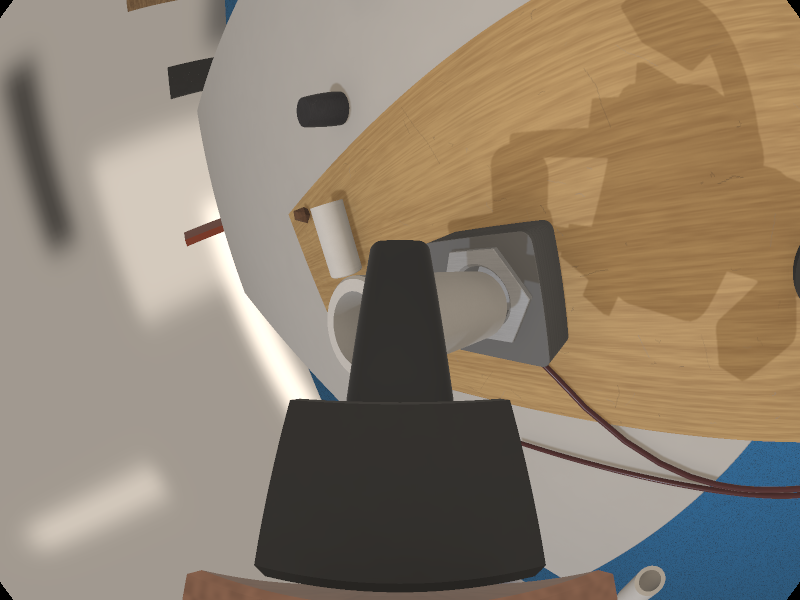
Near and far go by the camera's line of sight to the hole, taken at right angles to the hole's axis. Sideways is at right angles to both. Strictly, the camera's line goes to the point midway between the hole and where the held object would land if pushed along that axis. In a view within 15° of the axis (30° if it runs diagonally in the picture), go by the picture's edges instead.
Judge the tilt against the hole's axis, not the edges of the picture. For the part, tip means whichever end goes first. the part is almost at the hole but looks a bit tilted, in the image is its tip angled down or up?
its tip is angled down.
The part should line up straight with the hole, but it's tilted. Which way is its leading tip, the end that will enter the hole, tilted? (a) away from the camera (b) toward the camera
a
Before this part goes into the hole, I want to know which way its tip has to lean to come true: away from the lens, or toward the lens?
Toward the lens
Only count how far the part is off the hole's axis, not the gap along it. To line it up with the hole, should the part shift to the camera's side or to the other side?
the other side
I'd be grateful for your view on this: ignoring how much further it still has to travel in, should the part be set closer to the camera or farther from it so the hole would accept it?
farther
